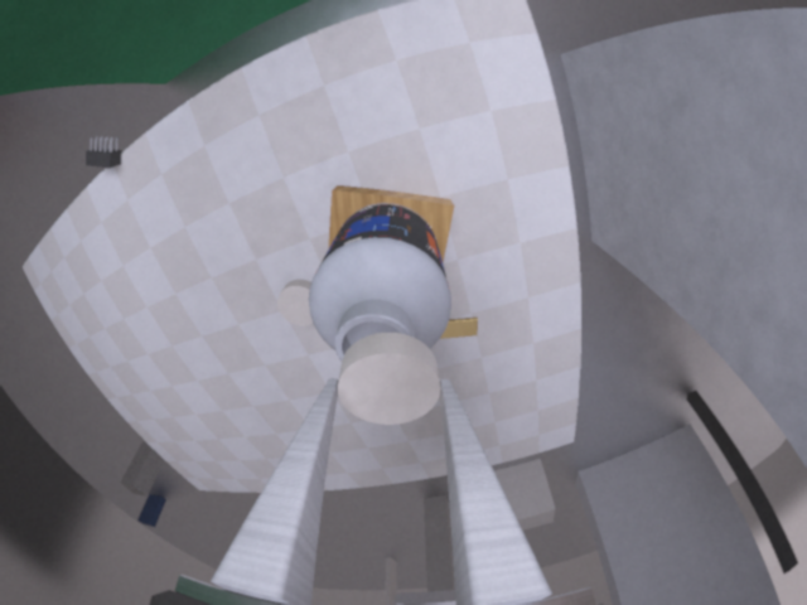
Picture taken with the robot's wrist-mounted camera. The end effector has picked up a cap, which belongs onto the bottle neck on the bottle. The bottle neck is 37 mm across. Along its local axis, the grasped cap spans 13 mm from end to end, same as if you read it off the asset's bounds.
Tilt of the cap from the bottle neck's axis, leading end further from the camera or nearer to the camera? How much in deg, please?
0°

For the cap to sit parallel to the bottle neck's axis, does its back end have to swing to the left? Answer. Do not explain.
yes

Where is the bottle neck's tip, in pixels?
[374, 349]

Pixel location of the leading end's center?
[389, 370]

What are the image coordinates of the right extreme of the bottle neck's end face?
[413, 352]

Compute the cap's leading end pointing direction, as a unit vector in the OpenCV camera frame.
[-0.04, -0.51, 0.86]

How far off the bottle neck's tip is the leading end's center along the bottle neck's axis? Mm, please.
12.8 mm

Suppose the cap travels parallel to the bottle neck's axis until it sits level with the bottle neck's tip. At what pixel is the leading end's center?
[389, 352]

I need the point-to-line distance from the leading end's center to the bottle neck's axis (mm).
7.2
